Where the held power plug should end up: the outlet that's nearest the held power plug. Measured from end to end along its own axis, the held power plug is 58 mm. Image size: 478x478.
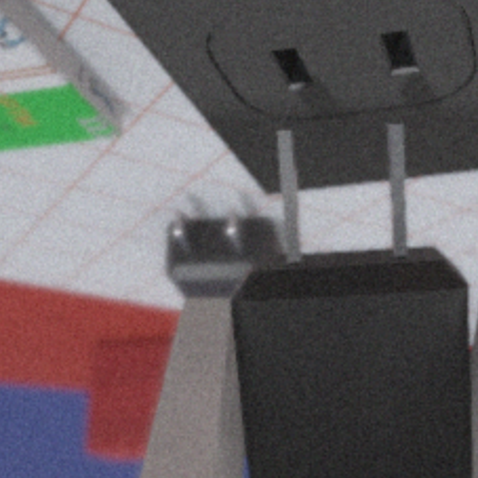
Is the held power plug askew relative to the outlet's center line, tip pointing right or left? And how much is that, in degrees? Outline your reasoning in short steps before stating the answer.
Tip at (339, 123)
30 mm back along its center line: (354, 369)
If it were straight, that would be at (342, 375)
The difference has a component of 12.5 px right
At about 8.55 px/mm, that's 12.5 / 8.55 = 1.5 mm
Its rear end leans asin(1.5 / 30) = 3° that way, so its tip points left
Final answer: 3° left
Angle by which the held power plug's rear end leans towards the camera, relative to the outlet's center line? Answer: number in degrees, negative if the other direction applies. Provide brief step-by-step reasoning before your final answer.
If it were straight, the held power plug would be seen about 61° from end-on
It's seen about 92° from end-on
Its rear end leans 92 - 61 = 31° away from the camera, so its tip points towards the camera
Final answer: -31
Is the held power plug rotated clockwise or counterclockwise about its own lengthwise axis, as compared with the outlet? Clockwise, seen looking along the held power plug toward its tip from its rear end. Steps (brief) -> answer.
Across its tip, its midline runs from (278, 126) to (400, 119)
Matched to the outlet, that would run from (281, 126) to (400, 120)
So it's rolled about 13° clockwise
Final answer: Clockwise
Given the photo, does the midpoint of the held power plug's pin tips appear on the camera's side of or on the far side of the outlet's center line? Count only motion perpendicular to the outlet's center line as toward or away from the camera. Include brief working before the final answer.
Tip at (339, 123), outlet at (344, 61)
Gap along the axis ≈ 6.7 mm
Pushed straight in, it lands at (339, 71)
Its miss has a component of 9.6 px away from the camera
Scale that way ≈ 4.83 px/mm
Offset = 9.6 / 4.83 = 2.0 mm
Final answer: Far side
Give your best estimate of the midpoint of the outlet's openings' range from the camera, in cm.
10.7 cm
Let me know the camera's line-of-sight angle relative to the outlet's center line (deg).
57
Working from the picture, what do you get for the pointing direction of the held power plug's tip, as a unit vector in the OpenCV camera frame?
[-0.06, -0.95, -0.29]
